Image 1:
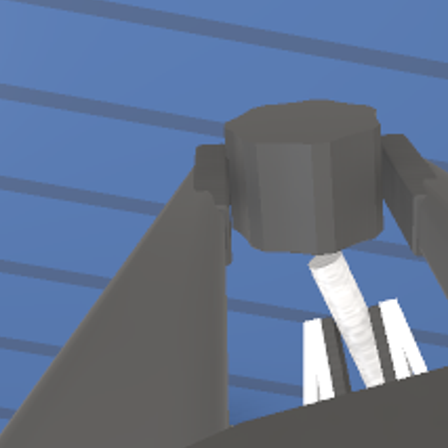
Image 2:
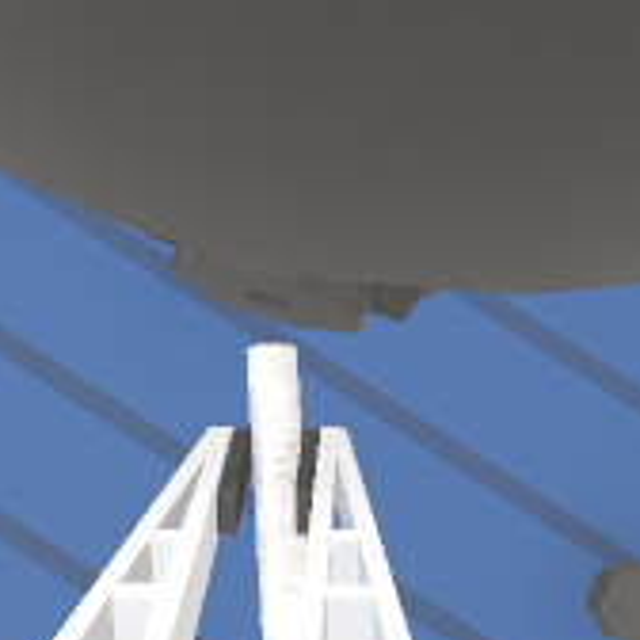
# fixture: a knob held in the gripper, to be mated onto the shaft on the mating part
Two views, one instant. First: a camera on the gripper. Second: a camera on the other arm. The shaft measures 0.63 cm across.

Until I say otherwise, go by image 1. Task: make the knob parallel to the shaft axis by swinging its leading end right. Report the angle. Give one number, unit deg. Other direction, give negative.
+20
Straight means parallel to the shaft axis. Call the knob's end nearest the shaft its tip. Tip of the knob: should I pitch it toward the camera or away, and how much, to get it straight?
Toward, 4°
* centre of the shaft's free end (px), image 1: (324, 258)
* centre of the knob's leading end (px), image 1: (308, 223)
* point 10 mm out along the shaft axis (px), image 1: (301, 210)
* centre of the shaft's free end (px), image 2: (271, 349)
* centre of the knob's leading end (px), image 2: (267, 299)
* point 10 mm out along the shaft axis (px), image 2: (266, 273)
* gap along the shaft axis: 7 mm
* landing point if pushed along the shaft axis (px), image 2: (270, 351)
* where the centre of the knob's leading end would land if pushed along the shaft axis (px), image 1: (324, 256)
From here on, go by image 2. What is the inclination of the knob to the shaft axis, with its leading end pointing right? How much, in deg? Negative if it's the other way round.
-20
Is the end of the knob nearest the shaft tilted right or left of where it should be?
left
